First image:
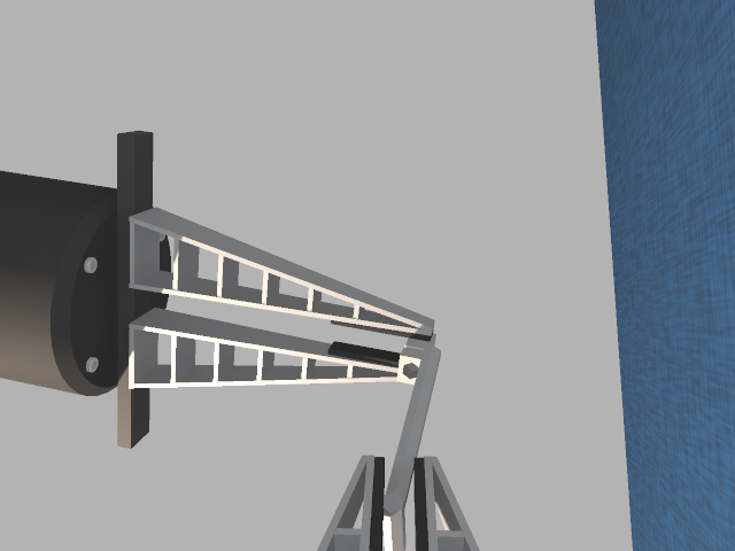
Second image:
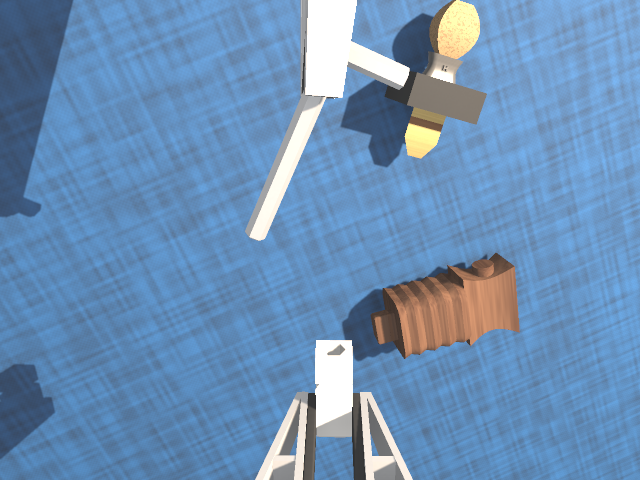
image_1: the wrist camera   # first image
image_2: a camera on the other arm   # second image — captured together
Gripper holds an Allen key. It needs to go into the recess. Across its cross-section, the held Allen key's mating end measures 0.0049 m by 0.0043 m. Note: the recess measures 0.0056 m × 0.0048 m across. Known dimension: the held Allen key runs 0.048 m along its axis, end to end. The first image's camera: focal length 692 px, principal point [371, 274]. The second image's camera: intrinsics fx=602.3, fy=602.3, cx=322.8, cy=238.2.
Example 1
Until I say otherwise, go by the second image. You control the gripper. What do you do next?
Tilt the Allen key's back end 24° left, pivoting on its tip. Twist it 3° clockwise, as seen from its back end. Shift the Allen key 17.7 mm right and 9.1 mm to the near side. Then guide it straight in.
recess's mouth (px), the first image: [411, 370]
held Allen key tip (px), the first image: [432, 351]
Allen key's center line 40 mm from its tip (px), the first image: [398, 486]
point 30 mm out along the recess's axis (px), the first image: [390, 417]
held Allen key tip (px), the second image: [254, 236]
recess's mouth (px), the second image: [334, 349]
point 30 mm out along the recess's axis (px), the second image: [333, 231]
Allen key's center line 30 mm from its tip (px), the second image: [305, 117]
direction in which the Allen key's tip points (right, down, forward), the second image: [-0.40, 0.84, 0.36]
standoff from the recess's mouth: 25.5 mm
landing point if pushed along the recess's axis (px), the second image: [259, 331]
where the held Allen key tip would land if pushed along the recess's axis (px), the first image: [445, 318]

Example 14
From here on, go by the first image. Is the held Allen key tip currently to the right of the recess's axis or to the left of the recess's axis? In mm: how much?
right, 3.4 mm
